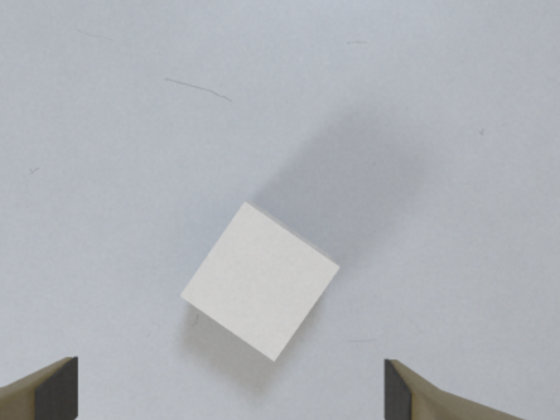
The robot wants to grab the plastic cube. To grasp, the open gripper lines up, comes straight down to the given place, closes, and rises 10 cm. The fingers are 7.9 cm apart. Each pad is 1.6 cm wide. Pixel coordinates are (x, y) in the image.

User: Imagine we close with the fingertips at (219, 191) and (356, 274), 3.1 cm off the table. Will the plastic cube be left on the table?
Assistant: No.
